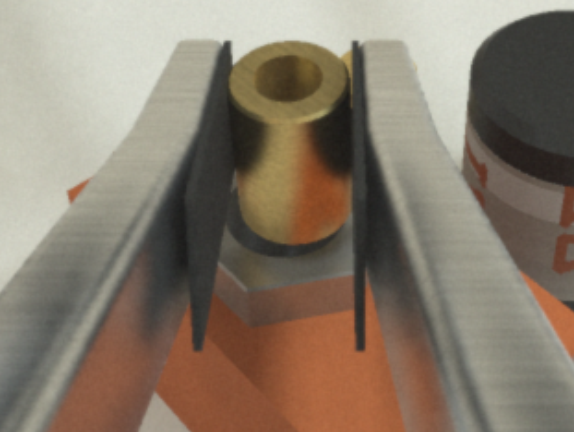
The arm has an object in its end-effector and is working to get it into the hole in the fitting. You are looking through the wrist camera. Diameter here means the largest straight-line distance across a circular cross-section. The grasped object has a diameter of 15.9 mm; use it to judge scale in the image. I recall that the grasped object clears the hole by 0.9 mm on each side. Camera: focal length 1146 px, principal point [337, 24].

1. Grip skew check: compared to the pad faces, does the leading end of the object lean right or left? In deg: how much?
1 degree right
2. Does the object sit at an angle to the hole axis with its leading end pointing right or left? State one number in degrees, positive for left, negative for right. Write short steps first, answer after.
Leading end at [296, 200]
20 mm back along its center line: [289, 95]
If it were straight, that would be at [291, 93]
The difference has a component of 2.0 px left
At about 7.74 px/mm, that's 2.0 / 7.74 = 0.3 mm
Its rear end leans asin(0.3 / 20) = 1° that way, so its leading end points right
=> -1
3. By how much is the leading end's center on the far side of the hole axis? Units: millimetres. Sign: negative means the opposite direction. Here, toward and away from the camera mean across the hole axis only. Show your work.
Leading end at [296, 200], hole at [285, 209]
Gap along the axis ≈ 4.0 mm
Pushed straight in, it lands at [297, 219]
Its miss has a component of 10.4 px to the near side
Scale that way ≈ 5.25 px/mm
Offset = 10.4 / 5.25 = 2.0 mm
=> -2.0
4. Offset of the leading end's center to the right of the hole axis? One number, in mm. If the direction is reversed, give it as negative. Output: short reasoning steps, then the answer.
Leading end at [296, 200], hole at [285, 209]
Gap along the axis ≈ 4.0 mm
Pushed straight in, it lands at [297, 219]
Its miss has a component of 11.0 px right
Scale that way ≈ 7.0 px/mm
Offset = 11.0 / 7.0 = 1.6 mm
=> +1.6
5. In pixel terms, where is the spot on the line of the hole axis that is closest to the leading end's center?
[284, 190]
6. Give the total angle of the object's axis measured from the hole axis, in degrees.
1
